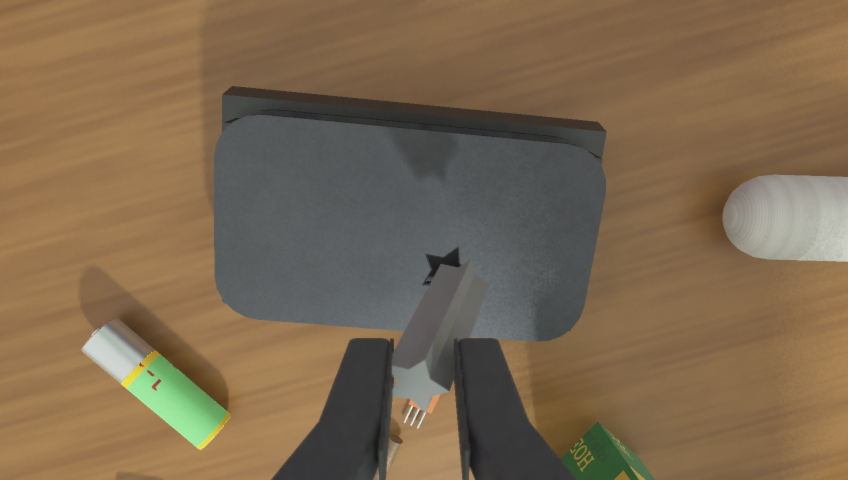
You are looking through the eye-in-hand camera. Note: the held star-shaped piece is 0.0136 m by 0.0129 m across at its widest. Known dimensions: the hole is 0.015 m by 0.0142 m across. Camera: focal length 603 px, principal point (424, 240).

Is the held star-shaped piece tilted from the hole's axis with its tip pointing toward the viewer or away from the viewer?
toward
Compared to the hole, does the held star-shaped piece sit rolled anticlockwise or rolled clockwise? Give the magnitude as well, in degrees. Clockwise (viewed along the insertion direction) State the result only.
5 deg anticlockwise
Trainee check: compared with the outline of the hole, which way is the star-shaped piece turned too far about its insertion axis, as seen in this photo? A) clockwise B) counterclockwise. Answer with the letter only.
B
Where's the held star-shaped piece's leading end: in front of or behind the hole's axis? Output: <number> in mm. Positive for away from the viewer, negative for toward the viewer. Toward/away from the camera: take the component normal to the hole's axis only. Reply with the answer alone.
-6.1
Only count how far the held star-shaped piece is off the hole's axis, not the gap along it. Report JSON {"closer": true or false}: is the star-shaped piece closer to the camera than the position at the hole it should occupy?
{"closer": true}
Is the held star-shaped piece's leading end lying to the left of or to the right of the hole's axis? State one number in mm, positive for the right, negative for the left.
3.9
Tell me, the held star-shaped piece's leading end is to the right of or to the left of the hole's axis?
right
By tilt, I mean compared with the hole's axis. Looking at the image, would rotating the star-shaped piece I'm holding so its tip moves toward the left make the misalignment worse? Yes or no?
No
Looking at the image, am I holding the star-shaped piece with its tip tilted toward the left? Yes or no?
No
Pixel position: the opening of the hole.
(446, 271)
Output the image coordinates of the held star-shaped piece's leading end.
(462, 280)
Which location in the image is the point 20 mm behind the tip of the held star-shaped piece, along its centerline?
(443, 323)
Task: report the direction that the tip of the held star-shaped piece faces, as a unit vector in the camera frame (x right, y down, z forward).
[0.28, -0.44, 0.85]
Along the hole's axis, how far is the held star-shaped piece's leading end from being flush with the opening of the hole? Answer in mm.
25.1 mm
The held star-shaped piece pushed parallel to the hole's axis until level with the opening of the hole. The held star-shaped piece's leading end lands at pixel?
(455, 250)
